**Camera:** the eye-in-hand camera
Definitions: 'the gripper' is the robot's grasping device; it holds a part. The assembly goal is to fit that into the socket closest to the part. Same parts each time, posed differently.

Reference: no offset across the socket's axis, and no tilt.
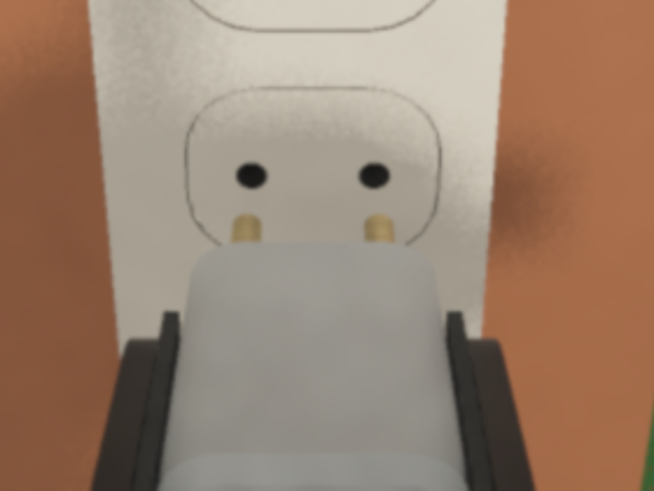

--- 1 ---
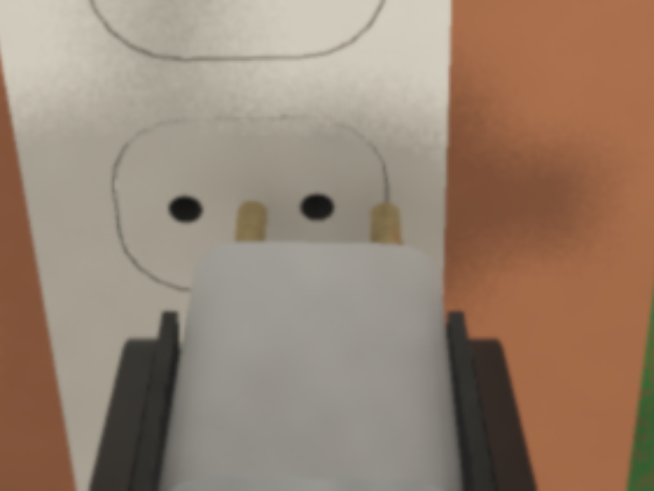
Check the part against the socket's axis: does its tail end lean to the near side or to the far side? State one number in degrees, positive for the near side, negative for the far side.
-3
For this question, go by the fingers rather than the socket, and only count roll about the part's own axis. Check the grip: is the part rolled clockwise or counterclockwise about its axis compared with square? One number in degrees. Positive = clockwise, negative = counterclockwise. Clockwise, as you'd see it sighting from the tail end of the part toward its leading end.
0

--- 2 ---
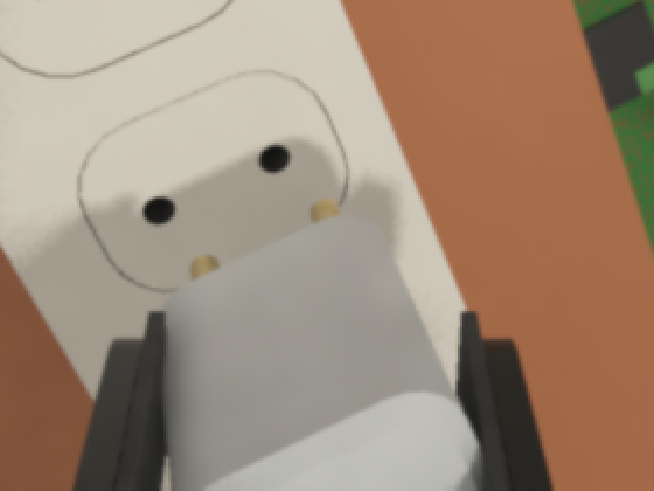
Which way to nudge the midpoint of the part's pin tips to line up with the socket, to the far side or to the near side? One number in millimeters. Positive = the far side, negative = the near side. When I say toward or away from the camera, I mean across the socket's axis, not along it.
-5
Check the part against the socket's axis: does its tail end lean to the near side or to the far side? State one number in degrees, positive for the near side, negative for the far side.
0
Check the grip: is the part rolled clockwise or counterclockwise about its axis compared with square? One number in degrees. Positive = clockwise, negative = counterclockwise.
-22

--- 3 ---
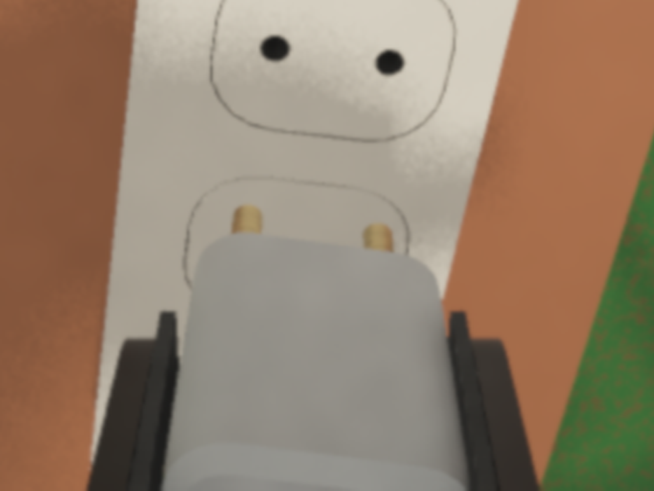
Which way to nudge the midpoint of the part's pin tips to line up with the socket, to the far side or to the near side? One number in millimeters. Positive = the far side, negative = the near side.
-12
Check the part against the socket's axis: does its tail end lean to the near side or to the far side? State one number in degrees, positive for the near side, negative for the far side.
0
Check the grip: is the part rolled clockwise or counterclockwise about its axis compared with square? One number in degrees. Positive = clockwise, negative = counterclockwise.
+10

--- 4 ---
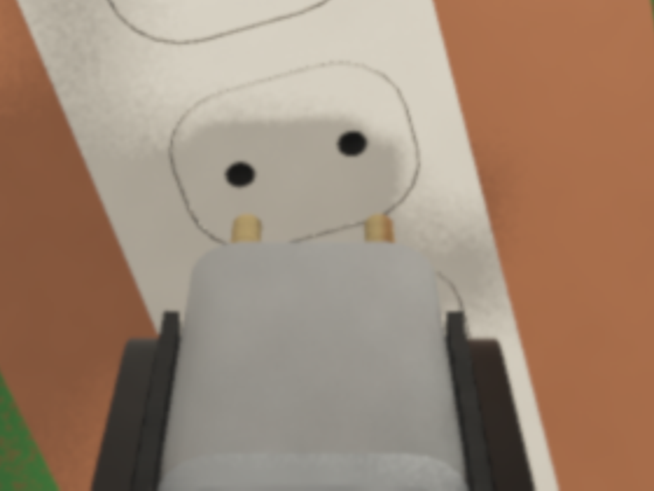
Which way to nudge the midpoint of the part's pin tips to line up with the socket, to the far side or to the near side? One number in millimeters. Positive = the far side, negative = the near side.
+2
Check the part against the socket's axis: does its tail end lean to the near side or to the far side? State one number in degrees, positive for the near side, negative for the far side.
-1
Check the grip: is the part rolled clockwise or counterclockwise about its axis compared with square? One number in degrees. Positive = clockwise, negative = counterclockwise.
0

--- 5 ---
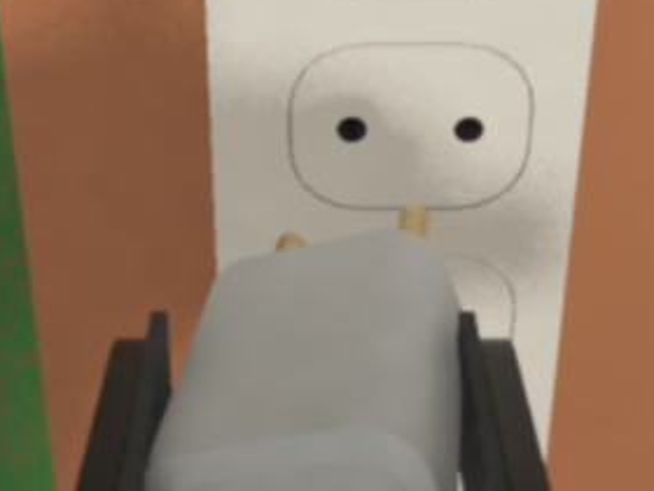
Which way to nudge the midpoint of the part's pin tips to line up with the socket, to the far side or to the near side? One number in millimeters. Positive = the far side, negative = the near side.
-2
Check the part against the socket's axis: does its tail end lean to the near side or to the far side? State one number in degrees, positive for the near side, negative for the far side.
+3
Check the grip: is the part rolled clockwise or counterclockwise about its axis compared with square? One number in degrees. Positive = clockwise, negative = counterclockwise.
-21

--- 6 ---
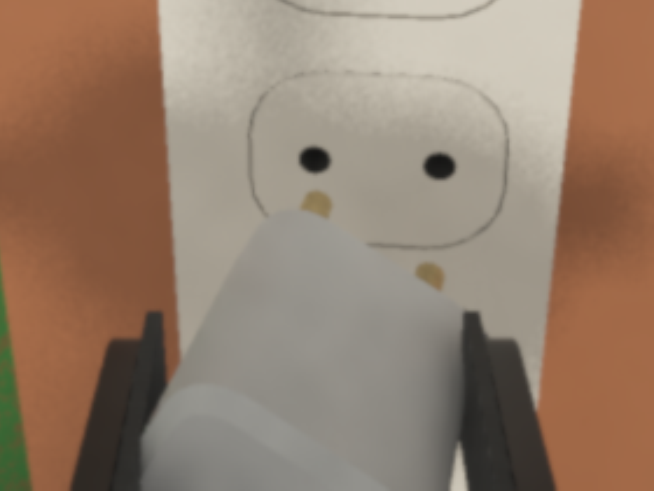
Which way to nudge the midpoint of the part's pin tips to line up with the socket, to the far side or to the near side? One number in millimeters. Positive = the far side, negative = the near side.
-5
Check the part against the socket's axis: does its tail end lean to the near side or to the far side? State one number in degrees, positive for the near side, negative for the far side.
+4
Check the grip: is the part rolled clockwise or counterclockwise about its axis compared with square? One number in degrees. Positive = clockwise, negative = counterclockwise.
+29

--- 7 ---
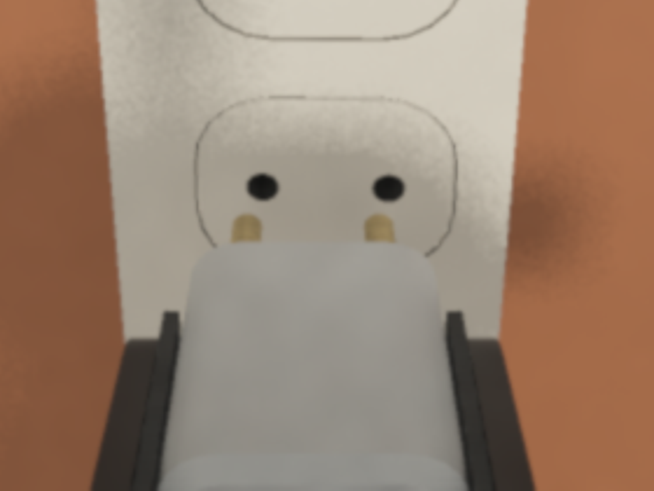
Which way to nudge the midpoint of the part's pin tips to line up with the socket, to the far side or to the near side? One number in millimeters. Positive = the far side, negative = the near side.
-1
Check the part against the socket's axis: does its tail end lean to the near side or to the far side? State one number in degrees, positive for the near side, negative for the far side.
0
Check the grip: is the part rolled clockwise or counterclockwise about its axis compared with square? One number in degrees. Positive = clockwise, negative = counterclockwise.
0
